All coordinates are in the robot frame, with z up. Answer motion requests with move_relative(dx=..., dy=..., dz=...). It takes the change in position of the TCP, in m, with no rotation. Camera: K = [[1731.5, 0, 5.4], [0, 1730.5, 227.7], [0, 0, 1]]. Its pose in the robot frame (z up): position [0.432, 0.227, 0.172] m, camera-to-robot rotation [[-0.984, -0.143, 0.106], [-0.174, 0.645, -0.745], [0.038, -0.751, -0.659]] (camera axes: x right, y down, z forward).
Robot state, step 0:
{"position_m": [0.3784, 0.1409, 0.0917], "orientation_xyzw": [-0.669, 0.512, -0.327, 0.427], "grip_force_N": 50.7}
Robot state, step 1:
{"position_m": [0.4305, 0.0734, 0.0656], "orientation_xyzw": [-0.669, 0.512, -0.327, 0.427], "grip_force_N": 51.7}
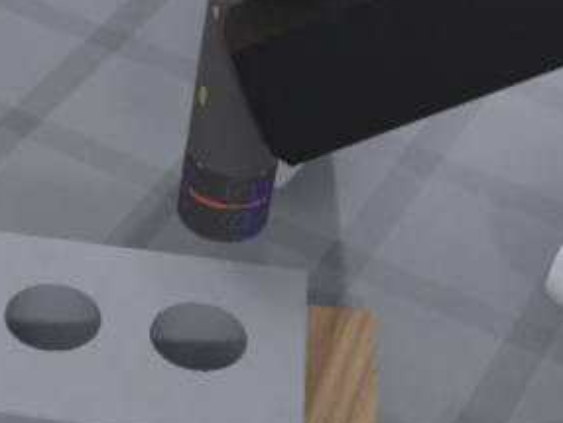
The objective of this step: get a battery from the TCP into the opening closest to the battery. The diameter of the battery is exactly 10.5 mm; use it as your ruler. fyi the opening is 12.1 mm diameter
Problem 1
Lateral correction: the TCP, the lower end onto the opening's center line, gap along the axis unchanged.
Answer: move_relative(dx=0.0005, dy=0.0002, dz=0.0000)

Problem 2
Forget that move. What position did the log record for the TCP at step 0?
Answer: [0.3784, 0.1409, 0.0917]

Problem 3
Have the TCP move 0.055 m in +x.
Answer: move_relative(dx=0.0550, dy=0.0000, dz=0.0000)
